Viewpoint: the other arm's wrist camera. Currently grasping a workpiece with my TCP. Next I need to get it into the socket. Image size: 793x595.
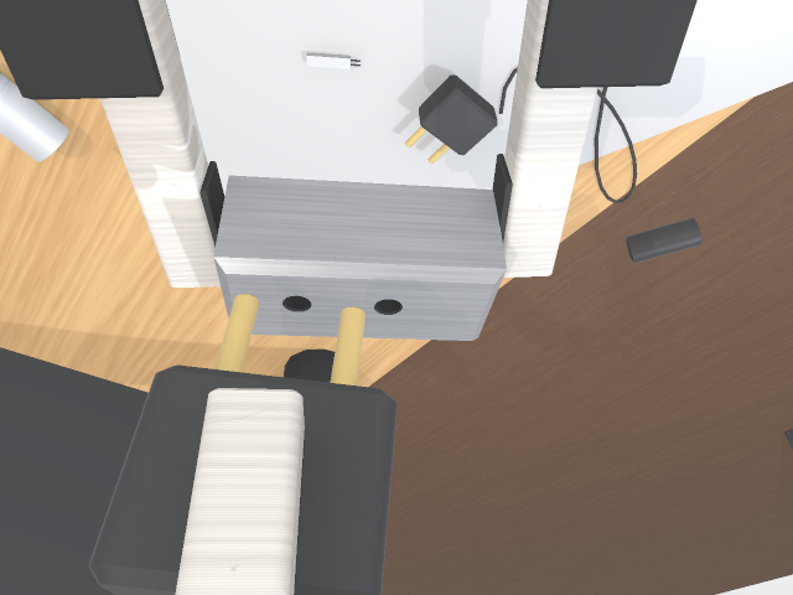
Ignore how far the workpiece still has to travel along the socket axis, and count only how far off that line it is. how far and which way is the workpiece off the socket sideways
8.0 mm left
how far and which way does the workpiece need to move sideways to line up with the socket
8.0 mm right
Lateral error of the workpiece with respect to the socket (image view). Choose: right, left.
Left
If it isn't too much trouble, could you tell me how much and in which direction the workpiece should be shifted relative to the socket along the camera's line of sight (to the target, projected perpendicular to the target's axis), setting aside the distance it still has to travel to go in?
14.2 mm away from the camera
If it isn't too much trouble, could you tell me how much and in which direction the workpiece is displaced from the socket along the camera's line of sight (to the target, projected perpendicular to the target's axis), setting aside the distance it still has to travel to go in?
14.2 mm toward the camera
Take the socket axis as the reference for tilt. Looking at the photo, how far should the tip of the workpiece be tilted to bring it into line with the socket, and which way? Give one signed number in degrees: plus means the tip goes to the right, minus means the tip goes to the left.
-6°
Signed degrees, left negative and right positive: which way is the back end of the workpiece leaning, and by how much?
-6°
